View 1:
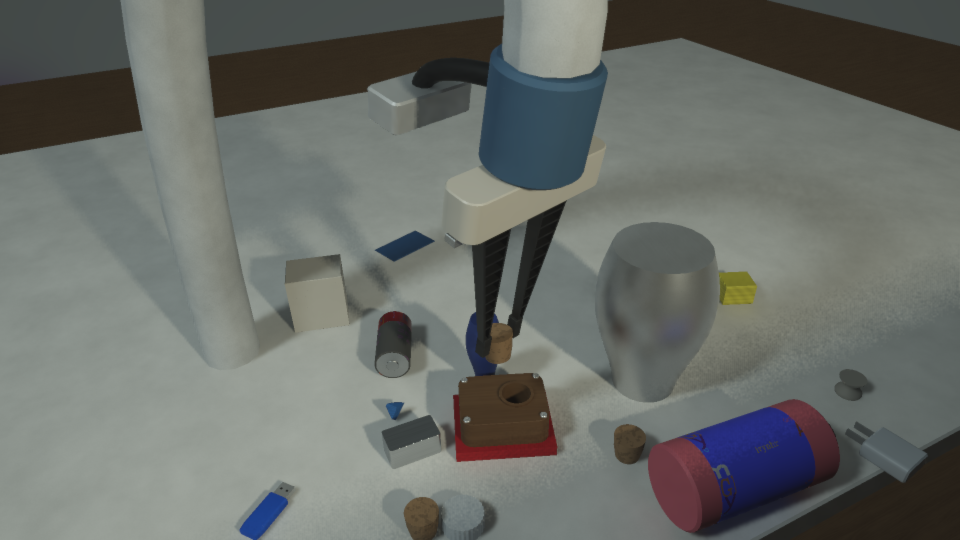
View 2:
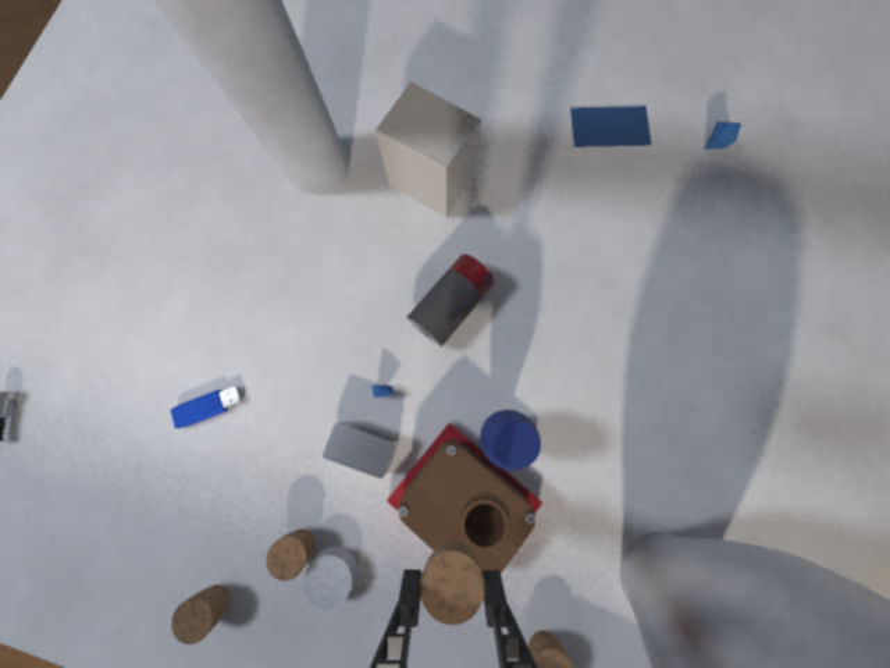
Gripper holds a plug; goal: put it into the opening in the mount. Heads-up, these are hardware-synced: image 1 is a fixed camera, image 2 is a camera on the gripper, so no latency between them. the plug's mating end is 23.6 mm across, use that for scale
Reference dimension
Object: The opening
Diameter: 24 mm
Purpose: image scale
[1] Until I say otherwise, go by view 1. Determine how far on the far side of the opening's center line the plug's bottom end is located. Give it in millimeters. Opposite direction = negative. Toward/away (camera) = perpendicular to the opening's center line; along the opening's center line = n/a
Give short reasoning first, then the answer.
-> View 1: leading end at (498, 355), opening at (516, 392)
View 2: leading end at (452, 564), opening at (484, 525)
Let g be the gap along the axis, d the offset away from view 1's camera, and s the offset to the right in view 1
s ≈ -14.5 mm
In view 1 it looks 27.7 mm out along the axis: 0.72 g + 0.69 d + 0.01 s = 27.7
In view 2 it looks -18.9 mm across the axis (right is positive): 0.89 d + 0.46 s = -18.9
Solving: g = 51.8 mm, d = -13.7 mm
Answer: -13.7

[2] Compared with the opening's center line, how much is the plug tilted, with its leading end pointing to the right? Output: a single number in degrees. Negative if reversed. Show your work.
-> Leading end at (498, 355)
20 mm back along its center line: (496, 334)
If it were straight, that would be at (498, 335)
The difference has a component of 1.7 px to the left
At about 1.33 px/mm, that's 1.7 / 1.33 = 1.3 mm
Its tail end leans asin(1.3 / 20) = 4° that way, so its leading end points to the right
Answer: 4

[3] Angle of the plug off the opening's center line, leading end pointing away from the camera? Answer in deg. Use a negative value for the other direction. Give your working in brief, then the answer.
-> If it were straight, the plug would be seen about 49° from end-on
It's seen about 51° from end-on
Its tail end leans 51 - 49 = 2° further from the camera, so its leading end points nearer to the camera
Answer: -2
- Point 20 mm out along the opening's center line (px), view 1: (516, 374)
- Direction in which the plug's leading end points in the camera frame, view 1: [0.08, 0.85, 0.52]
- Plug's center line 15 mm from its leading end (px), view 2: (452, 579)
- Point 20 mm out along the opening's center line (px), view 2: (488, 538)
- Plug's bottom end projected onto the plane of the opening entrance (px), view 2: (450, 523)
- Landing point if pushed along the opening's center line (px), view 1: (498, 404)
